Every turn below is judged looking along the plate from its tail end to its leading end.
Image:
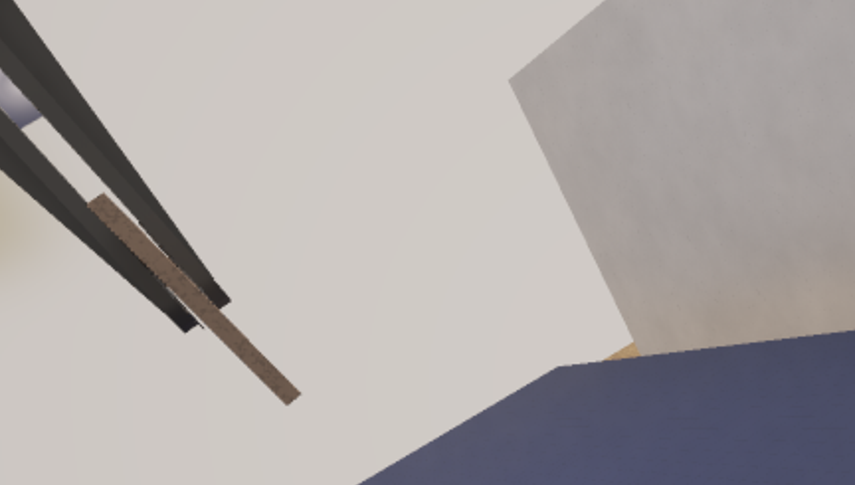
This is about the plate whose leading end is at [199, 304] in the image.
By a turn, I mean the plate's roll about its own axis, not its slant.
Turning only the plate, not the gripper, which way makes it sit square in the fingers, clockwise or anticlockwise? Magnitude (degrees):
3° anticlockwise
